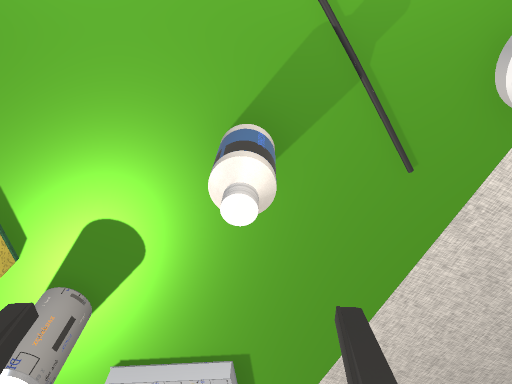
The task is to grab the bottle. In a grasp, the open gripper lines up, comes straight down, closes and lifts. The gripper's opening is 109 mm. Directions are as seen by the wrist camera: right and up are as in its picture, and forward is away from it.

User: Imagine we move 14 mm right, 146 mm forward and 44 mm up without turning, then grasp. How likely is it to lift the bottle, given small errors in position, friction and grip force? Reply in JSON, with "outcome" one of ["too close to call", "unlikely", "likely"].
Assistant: {"outcome": "likely"}

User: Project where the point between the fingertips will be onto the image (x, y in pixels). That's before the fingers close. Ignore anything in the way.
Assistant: (240, 190)

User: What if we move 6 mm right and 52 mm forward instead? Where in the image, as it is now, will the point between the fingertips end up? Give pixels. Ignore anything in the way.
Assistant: (215, 277)

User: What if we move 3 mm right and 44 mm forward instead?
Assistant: (208, 281)
